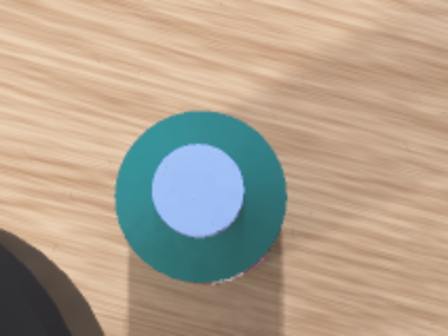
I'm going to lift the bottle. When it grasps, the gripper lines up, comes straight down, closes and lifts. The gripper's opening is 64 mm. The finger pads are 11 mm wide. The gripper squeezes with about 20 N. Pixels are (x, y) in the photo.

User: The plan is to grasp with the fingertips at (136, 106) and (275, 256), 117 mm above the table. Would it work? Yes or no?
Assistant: Yes
